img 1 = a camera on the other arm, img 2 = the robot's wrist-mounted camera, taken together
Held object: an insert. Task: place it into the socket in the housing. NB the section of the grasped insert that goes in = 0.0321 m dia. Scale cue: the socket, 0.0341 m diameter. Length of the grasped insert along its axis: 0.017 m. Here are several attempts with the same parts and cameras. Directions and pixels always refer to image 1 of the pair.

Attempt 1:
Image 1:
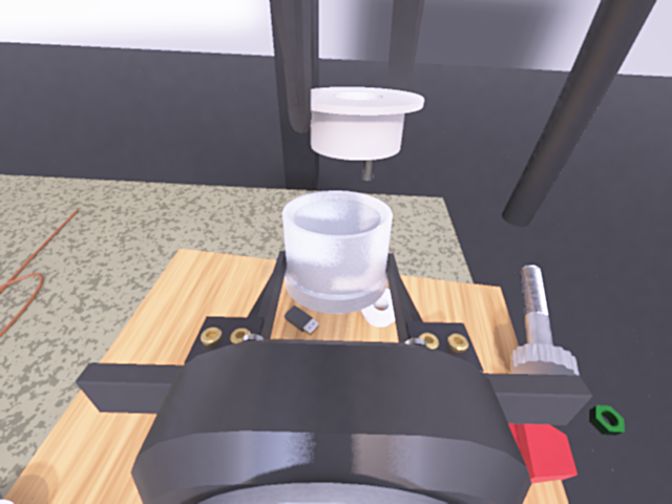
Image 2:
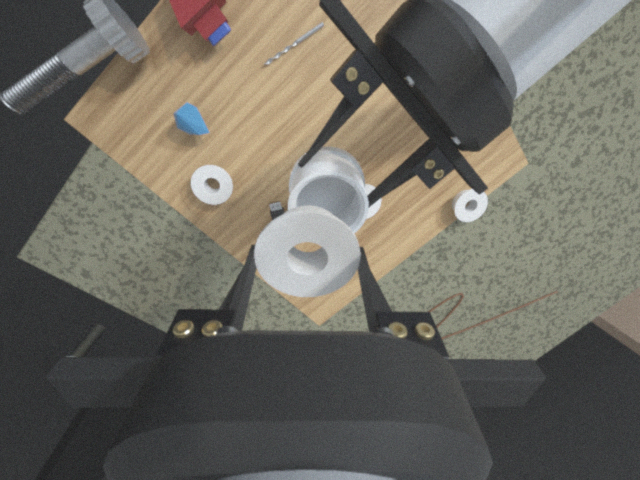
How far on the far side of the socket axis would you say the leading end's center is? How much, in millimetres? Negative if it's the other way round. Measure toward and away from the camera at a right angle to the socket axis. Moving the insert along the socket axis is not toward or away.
+7.8

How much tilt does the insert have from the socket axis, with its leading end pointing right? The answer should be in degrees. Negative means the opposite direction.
-0.2

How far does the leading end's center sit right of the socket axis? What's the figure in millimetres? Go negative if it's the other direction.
+5.9

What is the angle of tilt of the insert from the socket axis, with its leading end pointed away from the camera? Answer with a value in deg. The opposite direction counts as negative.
+1.7

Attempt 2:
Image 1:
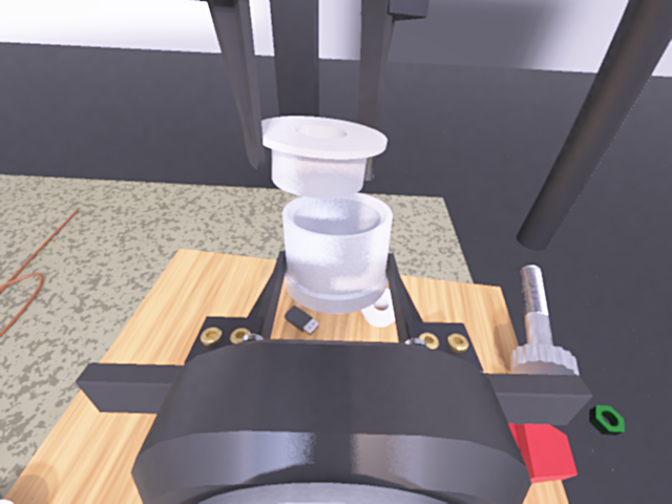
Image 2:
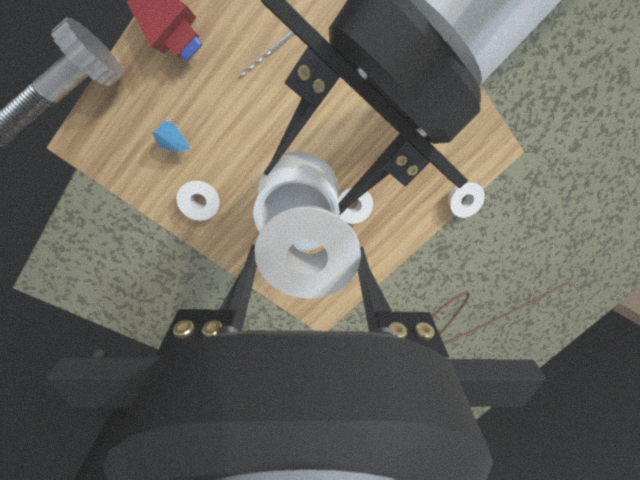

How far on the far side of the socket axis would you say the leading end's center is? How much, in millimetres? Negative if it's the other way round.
-1.0

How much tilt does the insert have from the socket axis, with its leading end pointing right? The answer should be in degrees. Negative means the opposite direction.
-4.8

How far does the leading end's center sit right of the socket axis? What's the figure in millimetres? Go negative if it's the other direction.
-7.2

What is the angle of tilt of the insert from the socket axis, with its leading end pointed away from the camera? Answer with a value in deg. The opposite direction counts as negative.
+1.6
